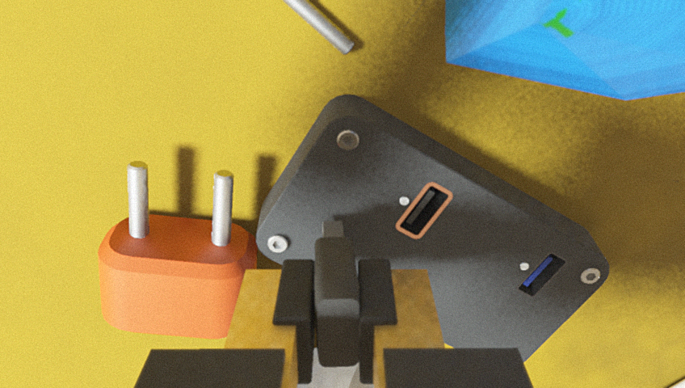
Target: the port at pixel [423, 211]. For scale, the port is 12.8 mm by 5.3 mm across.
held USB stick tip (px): (332, 244)
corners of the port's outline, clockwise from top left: (430, 184), (449, 195), (417, 236), (398, 226)
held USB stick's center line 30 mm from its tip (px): (337, 312)
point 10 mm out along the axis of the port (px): (429, 234)
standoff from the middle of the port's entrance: 4 mm
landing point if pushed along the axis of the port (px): (332, 236)

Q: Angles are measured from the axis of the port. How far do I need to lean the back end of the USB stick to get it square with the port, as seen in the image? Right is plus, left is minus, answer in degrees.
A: -3°

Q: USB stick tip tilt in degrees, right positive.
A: -3

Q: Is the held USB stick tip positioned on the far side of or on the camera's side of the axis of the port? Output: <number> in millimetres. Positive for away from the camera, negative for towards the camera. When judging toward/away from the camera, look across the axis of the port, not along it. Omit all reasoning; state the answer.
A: 4

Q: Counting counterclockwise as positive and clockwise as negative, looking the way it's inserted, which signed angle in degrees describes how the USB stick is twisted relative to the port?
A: 32°

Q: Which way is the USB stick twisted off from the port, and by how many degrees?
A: Counterclockwise, 32°

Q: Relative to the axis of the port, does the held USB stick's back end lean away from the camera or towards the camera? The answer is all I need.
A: towards

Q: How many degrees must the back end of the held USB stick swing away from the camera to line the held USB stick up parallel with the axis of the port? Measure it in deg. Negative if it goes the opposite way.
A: 9

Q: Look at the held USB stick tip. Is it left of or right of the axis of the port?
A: left

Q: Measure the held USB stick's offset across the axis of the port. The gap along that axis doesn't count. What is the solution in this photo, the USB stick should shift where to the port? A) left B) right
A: B
